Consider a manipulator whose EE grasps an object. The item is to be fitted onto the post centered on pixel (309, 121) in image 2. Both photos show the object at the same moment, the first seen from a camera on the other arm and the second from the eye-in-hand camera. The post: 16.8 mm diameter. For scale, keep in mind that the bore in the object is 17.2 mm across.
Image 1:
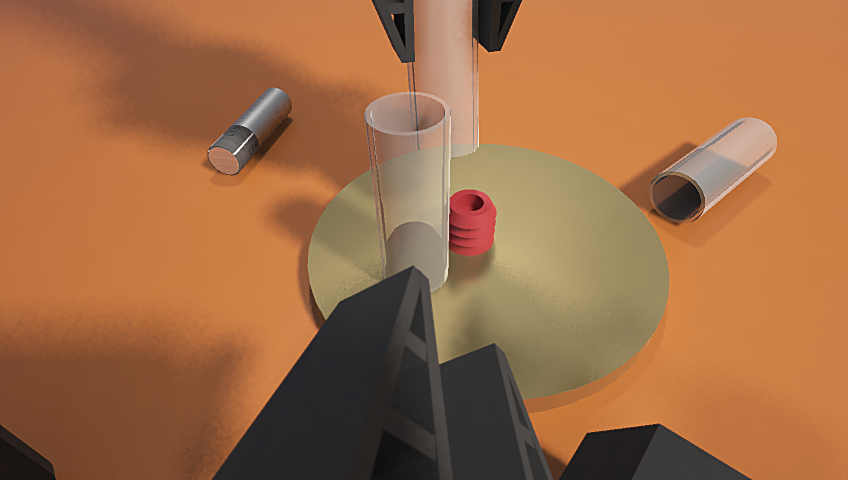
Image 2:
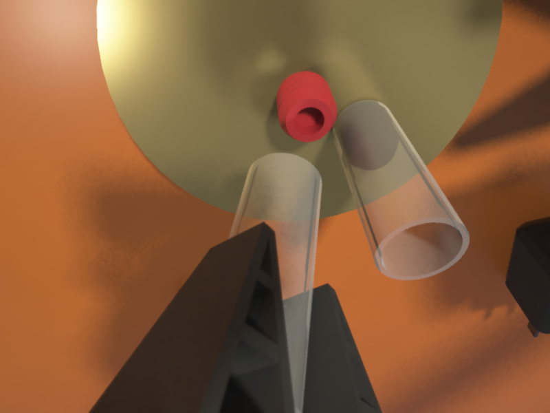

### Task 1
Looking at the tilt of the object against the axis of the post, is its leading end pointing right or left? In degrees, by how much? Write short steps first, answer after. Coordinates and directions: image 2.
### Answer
Leading end at [284, 181]
10 mm back along its center line: [279, 208]
If it were straight, that would be at [287, 205]
The difference has a component of 8.6 px left
At about 4.03 px/mm, that's 8.6 / 4.03 = 2.1 mm
Its tail end leans asin(2.1 / 10) = 12° that way, so its leading end points right
So: 12° right

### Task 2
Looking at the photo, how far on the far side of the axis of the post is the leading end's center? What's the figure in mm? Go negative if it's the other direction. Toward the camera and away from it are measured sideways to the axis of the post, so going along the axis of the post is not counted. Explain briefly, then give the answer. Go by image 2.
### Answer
Image 2: leading end at [284, 181], post at [309, 121]
Image 1: leading end at [446, 147], post at [470, 202]
Let g be the gap along the axis, d the offset away from image 2's camera, and s the offset to the right in image 2
s ≈ -9.4 mm
In image 2 it looks 13.3 mm out along the axis: 0.48 g + 0.87 d + 0.09 s = 13.3
In image 1 it looks 16.4 mm out along the axis: 0.77 g + 0.05 d - 0.63 s = 16.4
Solving: g = 13.0 mm, d = 9.1 mm
So: 9.1

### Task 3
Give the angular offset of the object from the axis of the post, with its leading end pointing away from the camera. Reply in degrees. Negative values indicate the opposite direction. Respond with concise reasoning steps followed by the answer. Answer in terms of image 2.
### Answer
Leading end at [284, 181]
10 mm back along its center line: [279, 208]
If it were straight, that would be at [287, 205]
The difference has a component of 2.4 px farther from the camera
At about 3.05 px/mm, that's 2.4 / 3.05 = 0.8 mm
Its tail end leans asin(0.8 / 10) = 5° that way, so its leading end points closer to the camera
So: -5

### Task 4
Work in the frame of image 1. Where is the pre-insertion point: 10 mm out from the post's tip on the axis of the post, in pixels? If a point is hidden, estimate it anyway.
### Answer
[471, 175]

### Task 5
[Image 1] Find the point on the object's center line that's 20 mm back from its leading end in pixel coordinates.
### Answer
[443, 79]

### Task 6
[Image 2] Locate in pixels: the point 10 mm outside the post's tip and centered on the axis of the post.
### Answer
[314, 139]

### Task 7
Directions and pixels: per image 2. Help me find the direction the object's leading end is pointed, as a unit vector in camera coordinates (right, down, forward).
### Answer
[0.15, -0.73, 0.66]

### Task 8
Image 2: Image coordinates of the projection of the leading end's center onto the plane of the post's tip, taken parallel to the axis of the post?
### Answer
[281, 154]

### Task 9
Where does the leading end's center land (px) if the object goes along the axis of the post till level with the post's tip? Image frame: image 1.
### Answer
[445, 181]

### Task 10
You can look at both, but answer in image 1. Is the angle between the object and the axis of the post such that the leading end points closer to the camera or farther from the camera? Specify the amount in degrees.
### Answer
13° closer

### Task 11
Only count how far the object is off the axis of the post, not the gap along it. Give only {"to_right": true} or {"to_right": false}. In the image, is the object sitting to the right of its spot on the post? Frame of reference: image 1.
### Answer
{"to_right": false}

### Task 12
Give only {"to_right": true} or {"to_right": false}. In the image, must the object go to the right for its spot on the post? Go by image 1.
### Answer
{"to_right": true}
